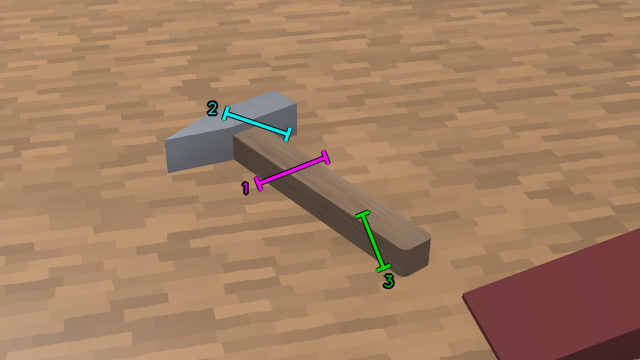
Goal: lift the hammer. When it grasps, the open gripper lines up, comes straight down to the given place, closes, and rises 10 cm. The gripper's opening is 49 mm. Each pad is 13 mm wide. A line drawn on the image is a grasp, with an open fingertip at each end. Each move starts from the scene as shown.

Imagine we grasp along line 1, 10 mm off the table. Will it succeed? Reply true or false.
true

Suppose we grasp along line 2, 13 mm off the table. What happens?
It's held firmly, and lifts cleanly.
